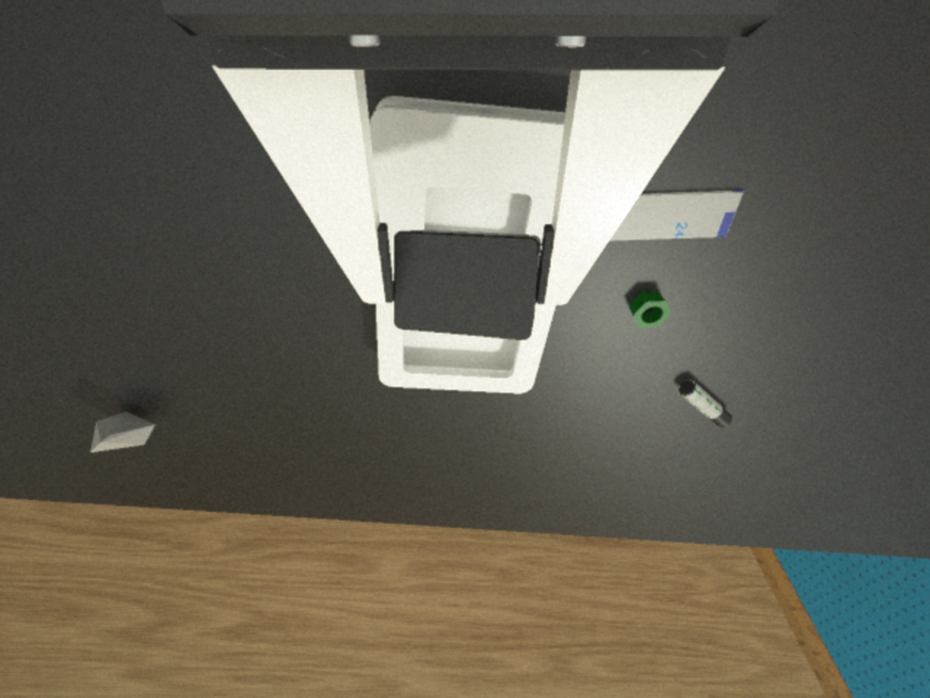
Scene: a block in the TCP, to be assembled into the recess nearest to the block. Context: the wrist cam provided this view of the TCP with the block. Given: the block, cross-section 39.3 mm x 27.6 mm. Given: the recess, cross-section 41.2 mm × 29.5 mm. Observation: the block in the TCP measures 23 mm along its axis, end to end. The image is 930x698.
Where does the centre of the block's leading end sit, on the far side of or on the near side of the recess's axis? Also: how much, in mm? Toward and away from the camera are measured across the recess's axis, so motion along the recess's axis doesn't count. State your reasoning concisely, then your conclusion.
Leading end at [475, 276], recess at [475, 226]
Gap along the axis ≈ 43.1 mm
Pushed straight in, it lands at [471, 217]
Its miss has a component of 9.5 px to the near side
Scale that way ≈ 2.35 px/mm
Offset = 9.5 / 2.35 = 4.0 mm
=> 4.0 mm to the near side
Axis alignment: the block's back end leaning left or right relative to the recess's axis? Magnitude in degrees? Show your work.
Leading end at [475, 276]
20 mm back along its center line: [464, 284]
If it were straight, that would be at [478, 314]
The difference has a component of 11.7 px left
At about 3.56 px/mm, that's 11.7 / 3.56 = 3.3 mm
Its back end leans asin(3.3 / 20) = 9° that way, so its leading end points right
=> 9° left
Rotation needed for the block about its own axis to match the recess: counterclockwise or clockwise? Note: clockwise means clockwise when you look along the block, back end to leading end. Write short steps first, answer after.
Across its leading end, its midline runs from [473, 316] to [477, 234]
Matched to the recess, that would run from [470, 316] to [481, 234]
So it's rolled about 5° counterclockwise
=> clockwise
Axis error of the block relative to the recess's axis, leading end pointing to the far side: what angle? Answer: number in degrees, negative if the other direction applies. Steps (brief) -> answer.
Leading end at [475, 276]
20 mm back along its center line: [464, 284]
If it were straight, that would be at [478, 314]
The difference has a component of 25.9 px to the near side
At about 2.91 px/mm, that's 25.9 / 2.91 = 8.9 mm
Its back end leans asin(8.9 / 20) = 26° that way, so its leading end points to the far side
=> 26
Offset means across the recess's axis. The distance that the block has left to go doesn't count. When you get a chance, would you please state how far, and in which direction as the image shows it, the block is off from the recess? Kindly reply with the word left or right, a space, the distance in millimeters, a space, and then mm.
left 1.4 mm
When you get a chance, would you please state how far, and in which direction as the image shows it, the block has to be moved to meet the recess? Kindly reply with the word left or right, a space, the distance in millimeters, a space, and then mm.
right 1.4 mm
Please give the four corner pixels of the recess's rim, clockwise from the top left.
[425, 185], [533, 194], [520, 262], [422, 255]
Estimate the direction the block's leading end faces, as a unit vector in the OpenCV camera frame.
[0.19, -0.25, 0.95]
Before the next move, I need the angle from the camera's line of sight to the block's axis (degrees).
11
